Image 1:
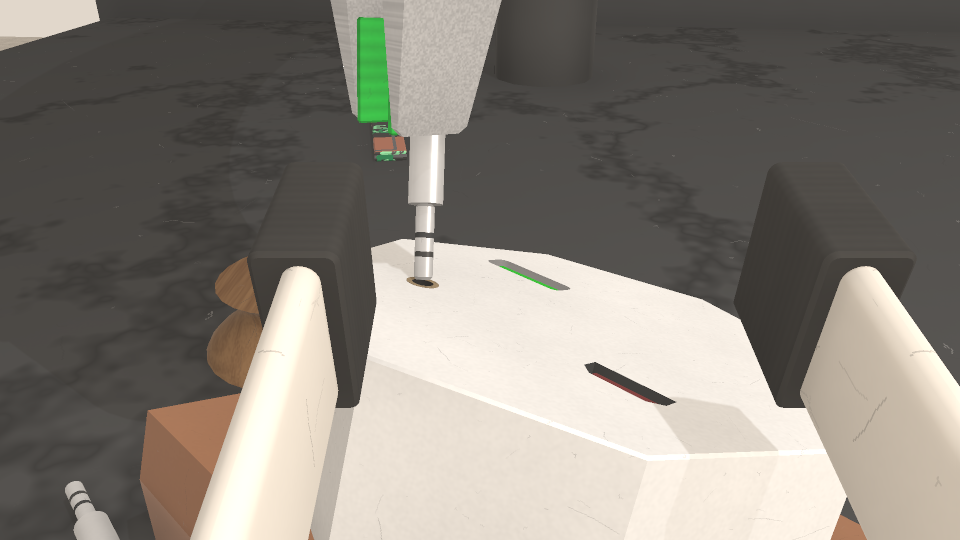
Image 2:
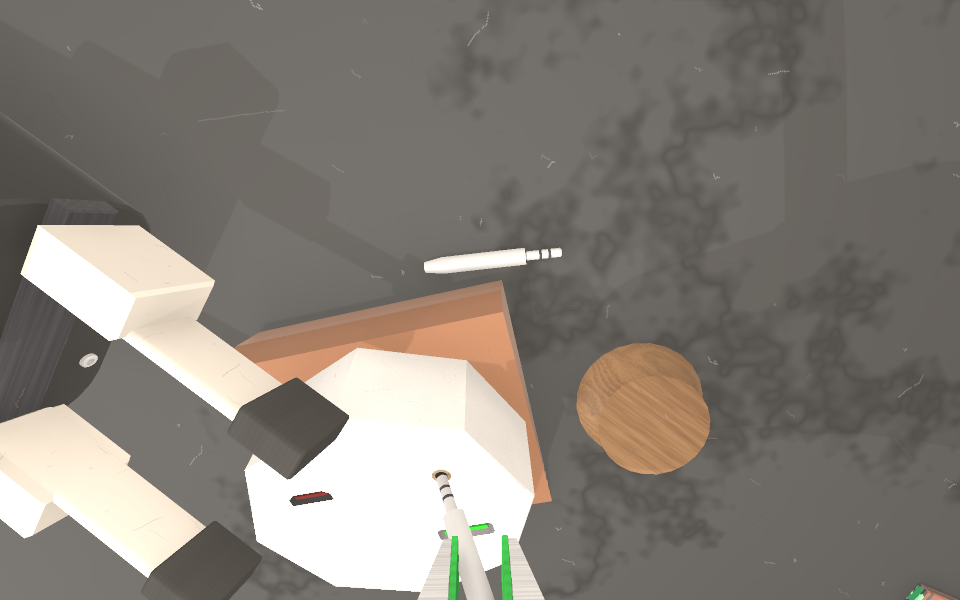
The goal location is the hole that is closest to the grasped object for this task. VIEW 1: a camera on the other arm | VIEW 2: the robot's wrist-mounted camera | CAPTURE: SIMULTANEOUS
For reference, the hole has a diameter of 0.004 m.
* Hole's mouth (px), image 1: (422,282)
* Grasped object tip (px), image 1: (423,279)
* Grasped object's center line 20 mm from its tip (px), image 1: (426,172)
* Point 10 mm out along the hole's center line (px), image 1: (433,230)
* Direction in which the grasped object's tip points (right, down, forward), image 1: [-0.03, 1.00, -0.02]
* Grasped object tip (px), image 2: (441,477)
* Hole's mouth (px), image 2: (441,475)
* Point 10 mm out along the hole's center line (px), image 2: (439,504)
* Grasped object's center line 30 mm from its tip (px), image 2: (470,568)
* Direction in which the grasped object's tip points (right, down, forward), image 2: [-0.34, -0.49, 0.80]
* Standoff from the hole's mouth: 0.5 mm
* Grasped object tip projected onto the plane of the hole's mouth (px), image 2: (441,475)
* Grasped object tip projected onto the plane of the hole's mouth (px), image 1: (422,282)

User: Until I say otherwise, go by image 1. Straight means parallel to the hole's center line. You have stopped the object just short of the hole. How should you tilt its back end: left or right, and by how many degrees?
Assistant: Right, 10°

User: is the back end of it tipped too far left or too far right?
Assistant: left

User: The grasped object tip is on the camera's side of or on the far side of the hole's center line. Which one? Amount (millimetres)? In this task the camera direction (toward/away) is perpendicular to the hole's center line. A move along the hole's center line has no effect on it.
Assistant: 0.0 mm

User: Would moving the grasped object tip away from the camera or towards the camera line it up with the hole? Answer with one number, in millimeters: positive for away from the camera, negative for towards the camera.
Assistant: 0.0

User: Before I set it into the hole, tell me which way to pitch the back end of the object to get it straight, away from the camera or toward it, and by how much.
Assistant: Toward the camera by 16°

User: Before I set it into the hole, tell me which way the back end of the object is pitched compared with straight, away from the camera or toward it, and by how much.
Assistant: Away from the camera by 16°

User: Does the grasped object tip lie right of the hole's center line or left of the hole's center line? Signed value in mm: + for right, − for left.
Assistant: 0.0

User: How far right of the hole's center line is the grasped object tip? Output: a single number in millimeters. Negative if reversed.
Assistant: 0.0

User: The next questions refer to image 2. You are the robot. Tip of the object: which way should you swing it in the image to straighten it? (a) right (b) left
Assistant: a
